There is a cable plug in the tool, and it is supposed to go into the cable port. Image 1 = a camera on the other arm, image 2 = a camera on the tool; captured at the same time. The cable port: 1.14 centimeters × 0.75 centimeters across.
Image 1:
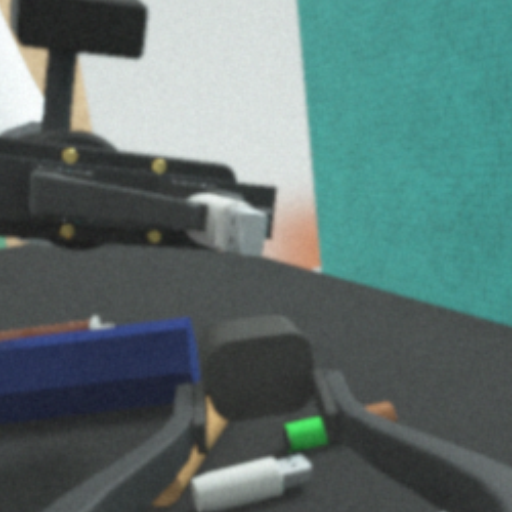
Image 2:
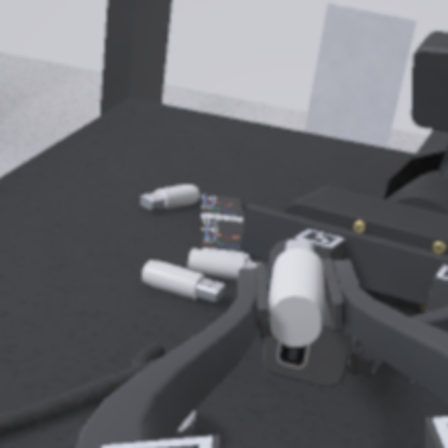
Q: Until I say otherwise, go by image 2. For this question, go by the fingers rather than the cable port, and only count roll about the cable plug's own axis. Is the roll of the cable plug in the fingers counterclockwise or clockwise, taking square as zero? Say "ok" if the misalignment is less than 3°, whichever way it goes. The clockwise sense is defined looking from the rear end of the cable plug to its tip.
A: ok

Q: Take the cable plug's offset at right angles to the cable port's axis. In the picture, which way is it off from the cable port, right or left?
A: right

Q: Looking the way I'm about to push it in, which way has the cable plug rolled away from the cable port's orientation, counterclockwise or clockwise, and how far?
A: Counterclockwise, 13°.

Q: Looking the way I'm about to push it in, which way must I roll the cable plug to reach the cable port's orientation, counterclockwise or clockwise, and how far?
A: Clockwise, 13°.

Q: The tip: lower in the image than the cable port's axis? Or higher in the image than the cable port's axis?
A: Higher

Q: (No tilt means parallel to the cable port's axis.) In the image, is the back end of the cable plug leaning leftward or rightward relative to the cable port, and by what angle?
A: Rightward, 11°

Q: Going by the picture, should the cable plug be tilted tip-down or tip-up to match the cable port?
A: tip-down

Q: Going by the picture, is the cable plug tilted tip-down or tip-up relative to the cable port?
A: tip-up
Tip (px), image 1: (253, 234)
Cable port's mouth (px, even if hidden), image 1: (261, 351)
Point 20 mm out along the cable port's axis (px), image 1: (244, 328)
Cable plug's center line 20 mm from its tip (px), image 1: (223, 224)
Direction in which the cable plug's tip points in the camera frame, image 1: [0.39, 0.31, -0.87]
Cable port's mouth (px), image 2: (293, 346)
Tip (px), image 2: (300, 258)
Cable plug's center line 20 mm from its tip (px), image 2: (298, 286)
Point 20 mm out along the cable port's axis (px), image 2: (276, 377)
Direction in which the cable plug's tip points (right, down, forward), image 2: [0.03, -0.35, 0.94]
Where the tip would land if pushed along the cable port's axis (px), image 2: (304, 252)
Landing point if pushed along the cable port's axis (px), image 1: (258, 238)
